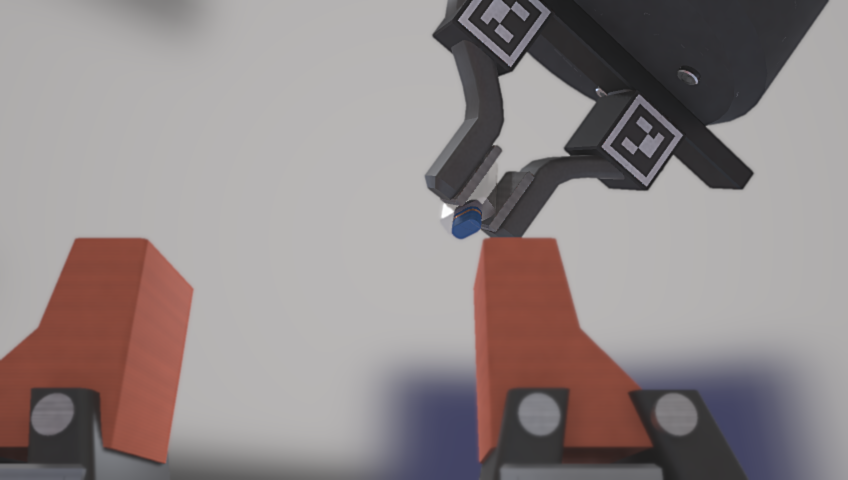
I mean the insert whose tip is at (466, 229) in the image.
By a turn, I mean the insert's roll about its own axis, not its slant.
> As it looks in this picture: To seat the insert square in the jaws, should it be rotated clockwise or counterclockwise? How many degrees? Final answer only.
16° counterclockwise

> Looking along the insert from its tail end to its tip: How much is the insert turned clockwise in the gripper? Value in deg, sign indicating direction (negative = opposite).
-16

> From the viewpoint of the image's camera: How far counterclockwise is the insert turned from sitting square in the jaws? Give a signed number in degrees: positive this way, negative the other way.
-16

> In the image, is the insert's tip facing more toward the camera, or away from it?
toward

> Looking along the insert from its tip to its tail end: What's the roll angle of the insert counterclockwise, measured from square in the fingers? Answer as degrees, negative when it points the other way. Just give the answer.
-16
